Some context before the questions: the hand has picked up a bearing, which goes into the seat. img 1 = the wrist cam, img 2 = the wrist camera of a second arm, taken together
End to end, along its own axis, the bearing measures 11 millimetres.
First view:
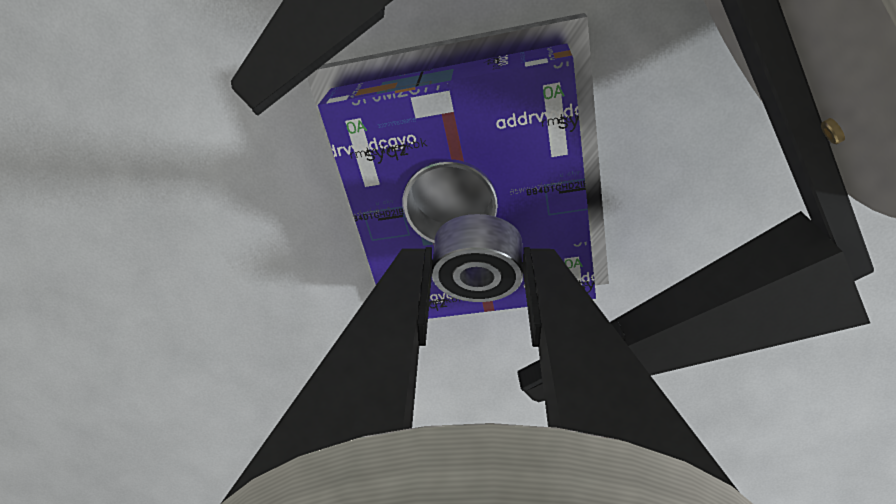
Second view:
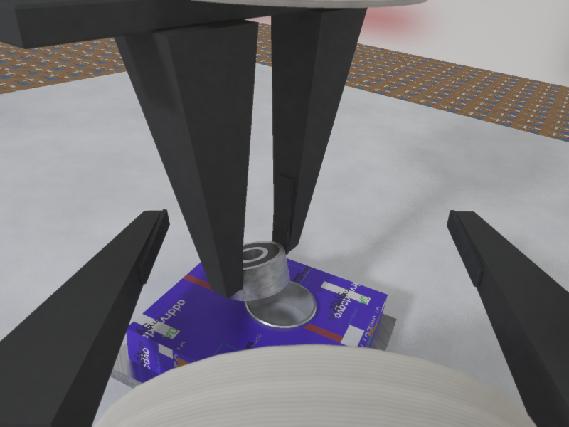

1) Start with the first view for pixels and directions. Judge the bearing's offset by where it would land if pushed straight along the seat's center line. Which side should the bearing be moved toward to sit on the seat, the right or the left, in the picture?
left
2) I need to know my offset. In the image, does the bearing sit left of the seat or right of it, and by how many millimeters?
Right of it, 9 mm
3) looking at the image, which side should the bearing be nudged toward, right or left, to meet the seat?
left
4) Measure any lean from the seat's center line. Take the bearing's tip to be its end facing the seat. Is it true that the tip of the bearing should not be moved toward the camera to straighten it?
Yes
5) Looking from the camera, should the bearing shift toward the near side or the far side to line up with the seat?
Near side
